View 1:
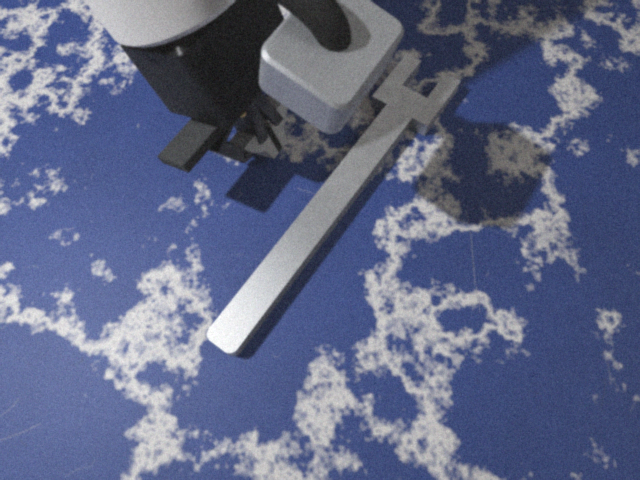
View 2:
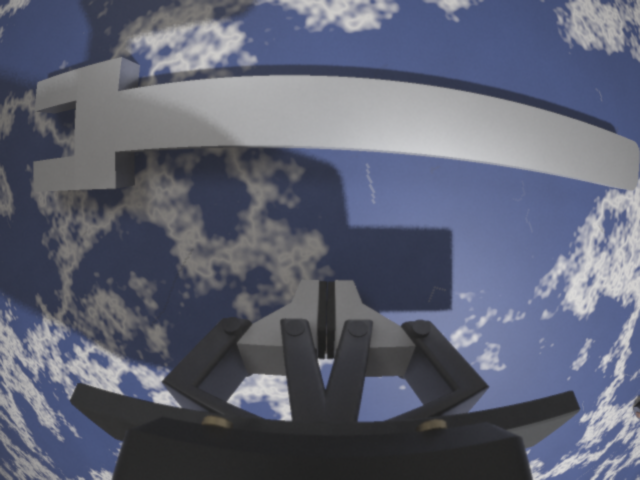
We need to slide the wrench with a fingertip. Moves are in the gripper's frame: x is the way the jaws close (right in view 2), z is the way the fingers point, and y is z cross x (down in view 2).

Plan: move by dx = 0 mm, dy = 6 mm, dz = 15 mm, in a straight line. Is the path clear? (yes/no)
no
